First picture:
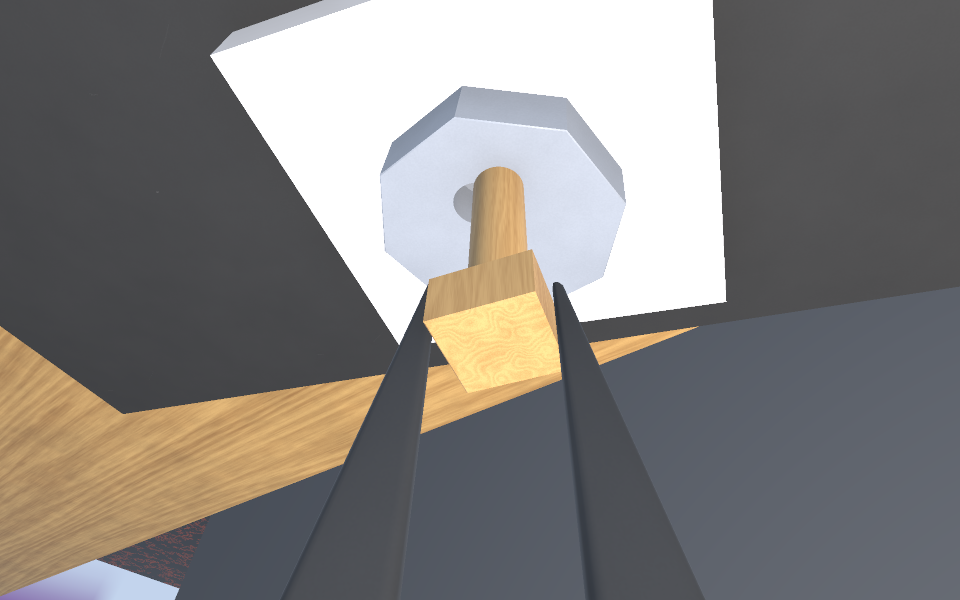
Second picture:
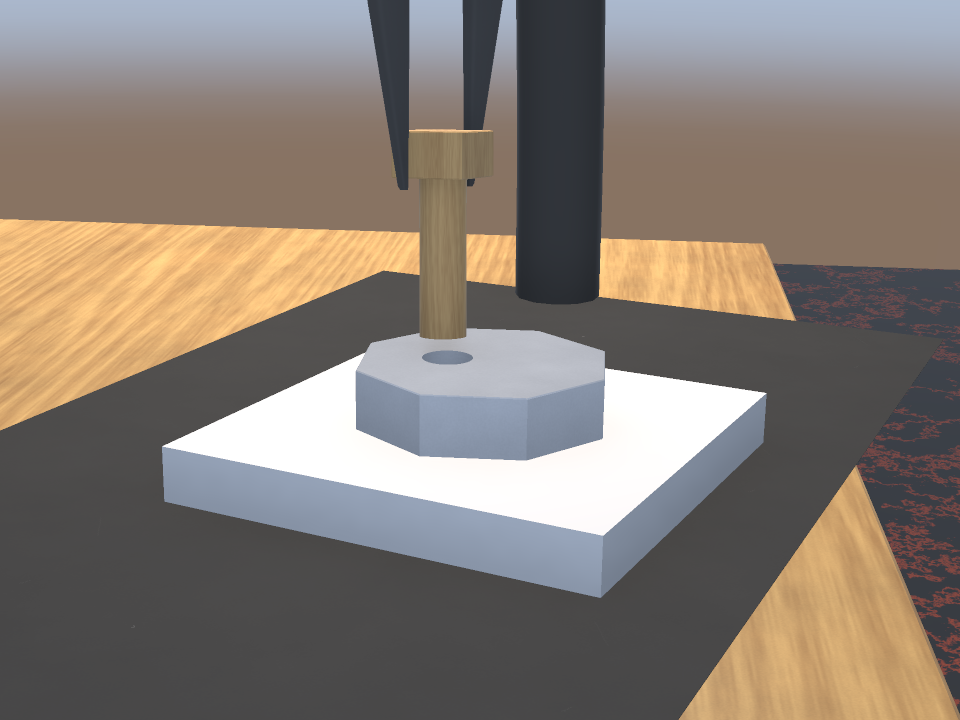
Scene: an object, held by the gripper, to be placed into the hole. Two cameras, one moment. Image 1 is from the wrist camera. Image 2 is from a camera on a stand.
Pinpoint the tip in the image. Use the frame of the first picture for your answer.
[498, 189]
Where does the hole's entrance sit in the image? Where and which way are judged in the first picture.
[478, 204]
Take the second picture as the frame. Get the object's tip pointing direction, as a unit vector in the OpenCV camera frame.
[0.00, 0.99, 0.17]
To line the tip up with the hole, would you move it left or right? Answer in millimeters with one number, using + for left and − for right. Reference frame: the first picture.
7
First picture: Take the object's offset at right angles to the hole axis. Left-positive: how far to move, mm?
7 mm
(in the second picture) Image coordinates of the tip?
[442, 335]
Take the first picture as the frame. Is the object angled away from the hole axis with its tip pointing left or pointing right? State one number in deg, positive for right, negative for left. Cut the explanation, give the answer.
-3.6
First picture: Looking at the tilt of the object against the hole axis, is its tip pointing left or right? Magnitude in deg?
Left, 3.6°
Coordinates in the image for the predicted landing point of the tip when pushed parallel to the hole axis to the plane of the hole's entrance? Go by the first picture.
[499, 181]
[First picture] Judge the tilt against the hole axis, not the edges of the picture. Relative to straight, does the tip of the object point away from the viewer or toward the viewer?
away
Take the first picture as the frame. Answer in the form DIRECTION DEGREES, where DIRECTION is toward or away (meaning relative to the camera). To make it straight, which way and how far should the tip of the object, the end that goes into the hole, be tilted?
toward 5.6
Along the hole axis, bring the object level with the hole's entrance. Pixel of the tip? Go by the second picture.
[442, 348]
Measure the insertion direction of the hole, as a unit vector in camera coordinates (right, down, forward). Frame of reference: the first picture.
[0.10, -0.72, 0.69]
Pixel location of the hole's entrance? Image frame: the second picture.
[447, 357]
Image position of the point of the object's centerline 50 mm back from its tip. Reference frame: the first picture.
[498, 269]
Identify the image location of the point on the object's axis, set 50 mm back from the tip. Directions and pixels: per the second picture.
[442, 216]
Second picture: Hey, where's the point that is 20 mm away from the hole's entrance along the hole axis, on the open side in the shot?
[447, 310]
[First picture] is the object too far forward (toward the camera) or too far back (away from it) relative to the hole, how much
too far forward, 12 mm
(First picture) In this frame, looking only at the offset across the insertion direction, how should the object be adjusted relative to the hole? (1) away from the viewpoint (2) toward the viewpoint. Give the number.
1
